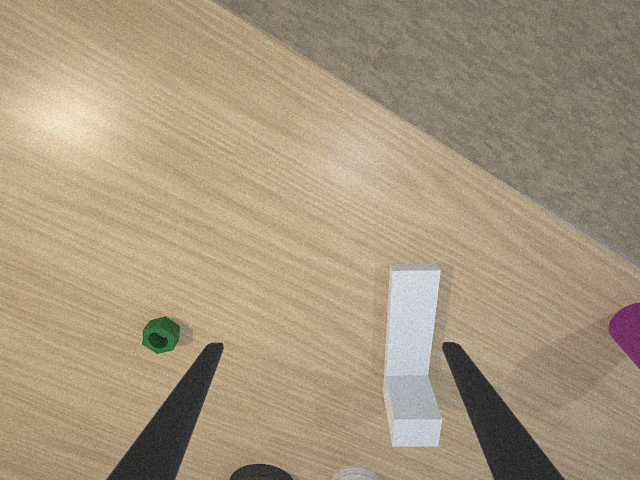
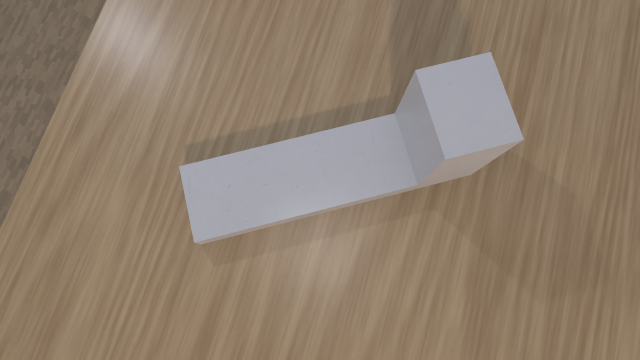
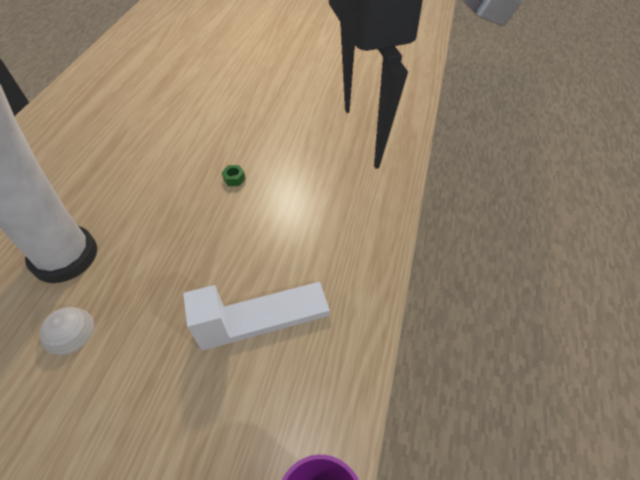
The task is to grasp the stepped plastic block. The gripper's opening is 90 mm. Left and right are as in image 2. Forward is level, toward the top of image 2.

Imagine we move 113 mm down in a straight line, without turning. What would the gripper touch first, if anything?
Nothing
